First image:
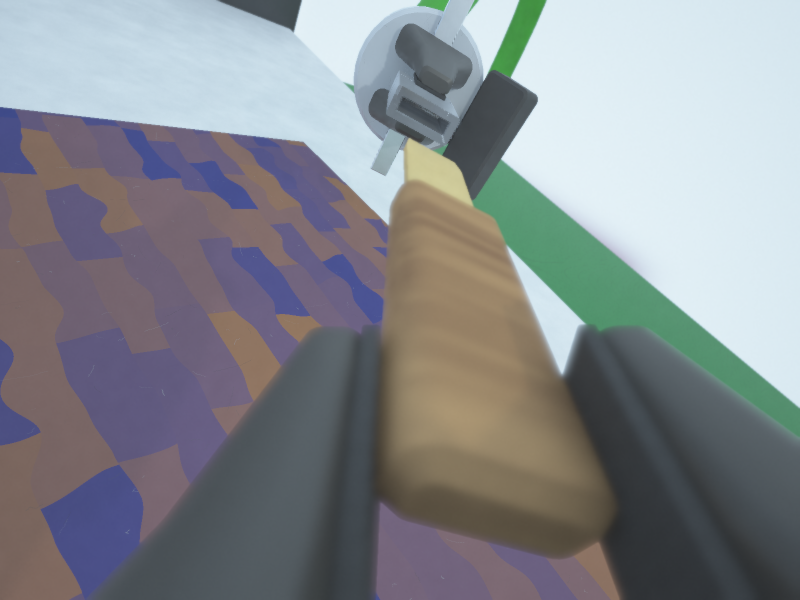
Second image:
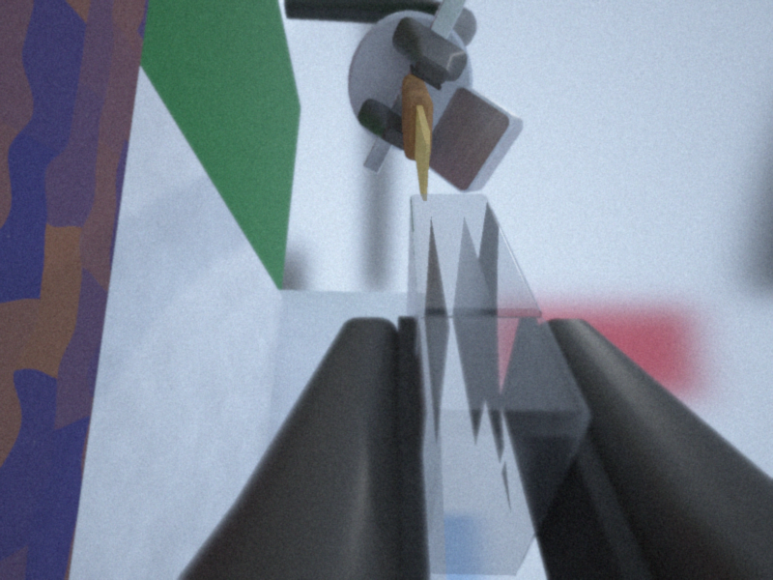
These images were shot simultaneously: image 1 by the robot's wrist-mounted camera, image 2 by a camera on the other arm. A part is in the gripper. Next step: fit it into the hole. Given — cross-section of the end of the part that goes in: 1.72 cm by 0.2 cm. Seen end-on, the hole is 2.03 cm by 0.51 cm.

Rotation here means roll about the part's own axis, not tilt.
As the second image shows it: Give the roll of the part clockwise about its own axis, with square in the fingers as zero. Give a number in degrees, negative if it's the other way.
-28
